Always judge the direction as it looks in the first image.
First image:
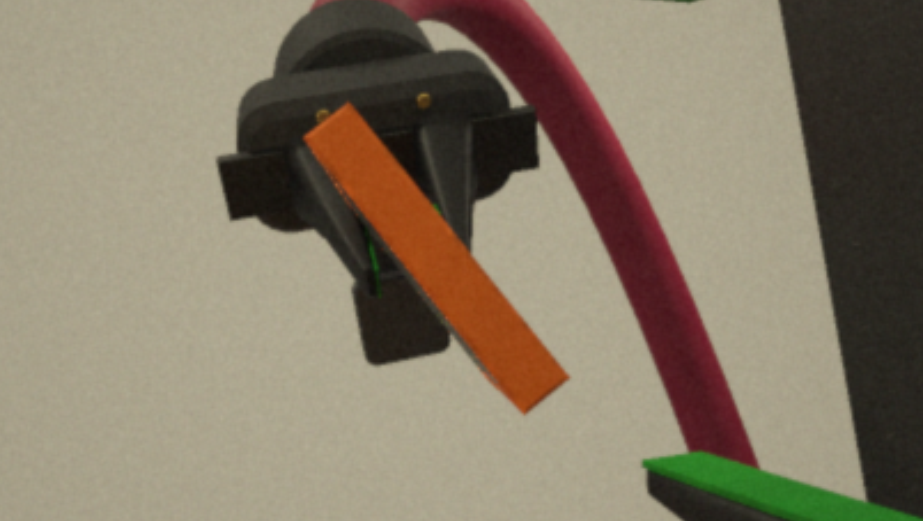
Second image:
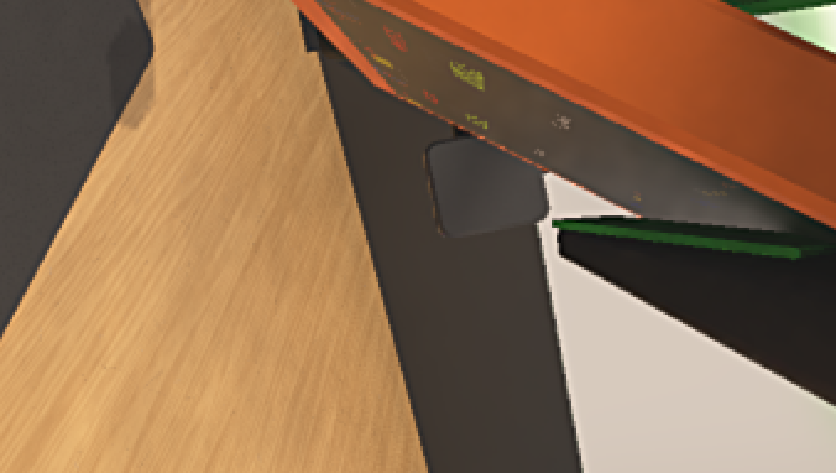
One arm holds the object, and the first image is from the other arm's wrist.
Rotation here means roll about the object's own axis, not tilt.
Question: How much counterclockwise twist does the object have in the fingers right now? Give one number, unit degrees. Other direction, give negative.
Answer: +28

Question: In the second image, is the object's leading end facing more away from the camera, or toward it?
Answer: away

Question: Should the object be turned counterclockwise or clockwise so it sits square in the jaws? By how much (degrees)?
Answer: clockwise, 28 degrees

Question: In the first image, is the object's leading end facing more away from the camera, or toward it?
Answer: toward
